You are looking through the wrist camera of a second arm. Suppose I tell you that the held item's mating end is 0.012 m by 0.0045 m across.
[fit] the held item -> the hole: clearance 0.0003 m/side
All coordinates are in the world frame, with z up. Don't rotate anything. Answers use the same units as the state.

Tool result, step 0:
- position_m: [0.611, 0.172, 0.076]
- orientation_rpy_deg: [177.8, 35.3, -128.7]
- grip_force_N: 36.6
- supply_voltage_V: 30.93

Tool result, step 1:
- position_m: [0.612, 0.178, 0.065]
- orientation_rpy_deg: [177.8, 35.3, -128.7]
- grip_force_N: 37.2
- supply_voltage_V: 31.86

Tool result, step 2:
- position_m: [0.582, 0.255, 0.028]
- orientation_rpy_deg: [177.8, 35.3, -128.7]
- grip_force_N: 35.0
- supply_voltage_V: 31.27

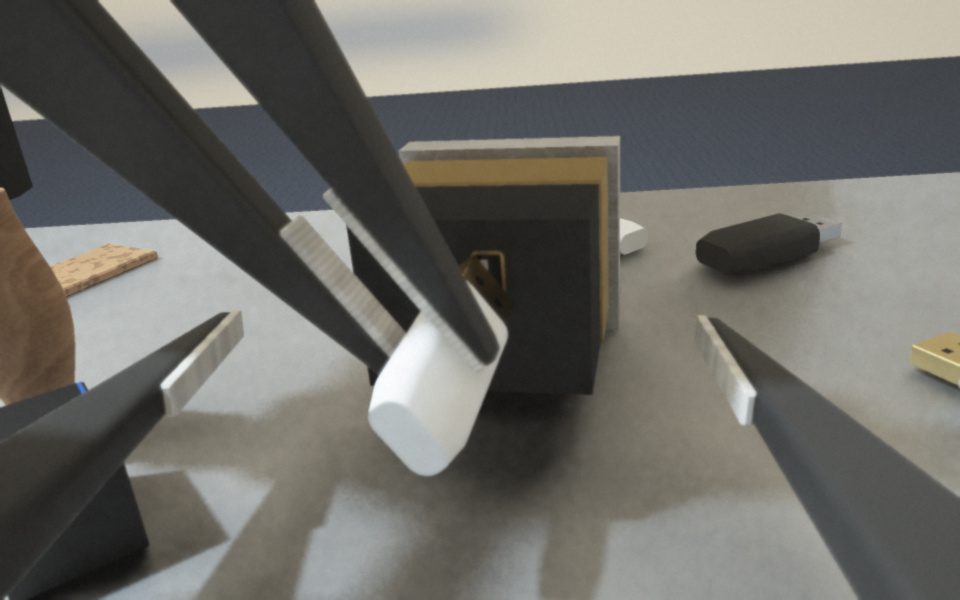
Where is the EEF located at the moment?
[0.582, 0.255, 0.028]
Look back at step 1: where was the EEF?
[0.612, 0.178, 0.065]
